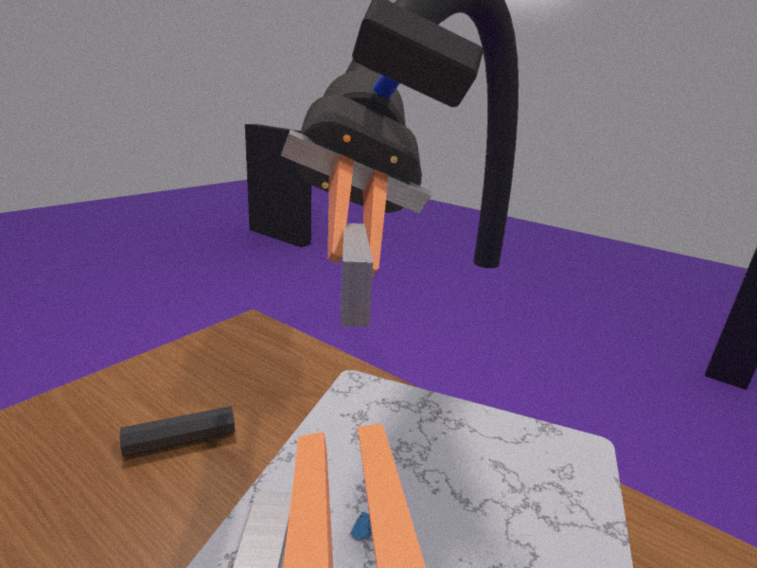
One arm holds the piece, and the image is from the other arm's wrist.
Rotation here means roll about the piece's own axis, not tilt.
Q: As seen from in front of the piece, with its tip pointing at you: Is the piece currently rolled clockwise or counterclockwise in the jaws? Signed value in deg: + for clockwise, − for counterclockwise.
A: -20
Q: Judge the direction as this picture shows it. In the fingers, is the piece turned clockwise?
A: No
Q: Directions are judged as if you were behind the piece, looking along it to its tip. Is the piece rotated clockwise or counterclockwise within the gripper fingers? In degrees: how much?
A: Clockwise, 20 degrees
